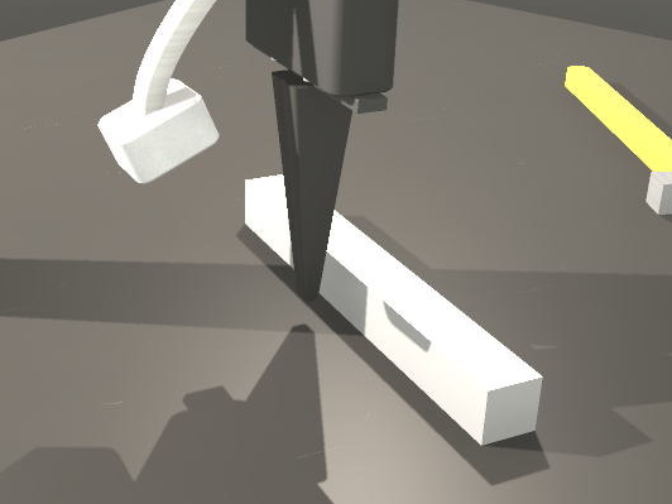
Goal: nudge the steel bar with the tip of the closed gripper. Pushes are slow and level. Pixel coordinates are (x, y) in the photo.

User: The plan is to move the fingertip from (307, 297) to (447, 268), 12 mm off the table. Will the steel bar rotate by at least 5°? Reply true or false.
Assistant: true
